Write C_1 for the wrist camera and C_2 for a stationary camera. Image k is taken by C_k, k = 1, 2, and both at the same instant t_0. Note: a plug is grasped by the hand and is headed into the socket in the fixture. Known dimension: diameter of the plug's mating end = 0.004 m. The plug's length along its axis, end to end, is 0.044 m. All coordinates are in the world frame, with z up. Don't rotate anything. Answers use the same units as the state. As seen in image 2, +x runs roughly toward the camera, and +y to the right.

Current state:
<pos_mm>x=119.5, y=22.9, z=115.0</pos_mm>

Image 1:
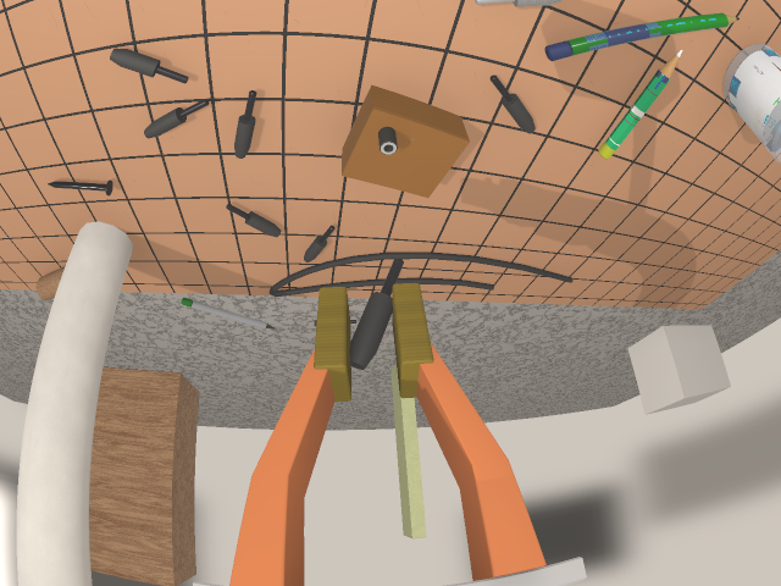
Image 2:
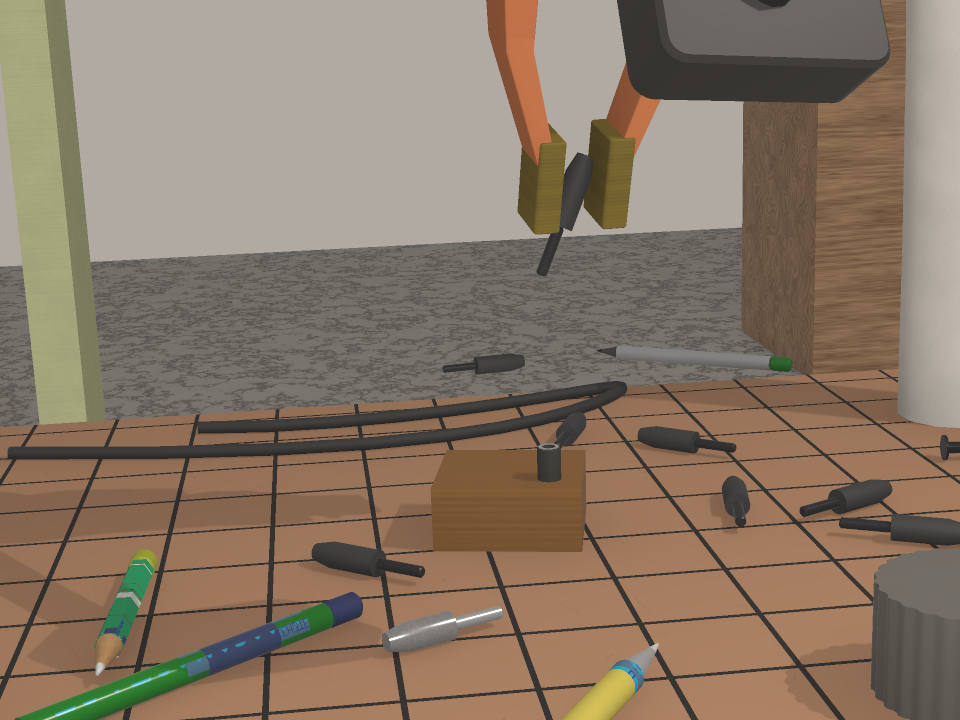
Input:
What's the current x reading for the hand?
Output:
119.5 mm
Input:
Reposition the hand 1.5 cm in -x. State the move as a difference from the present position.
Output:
x=-15.0, y=0.0, z=0.0
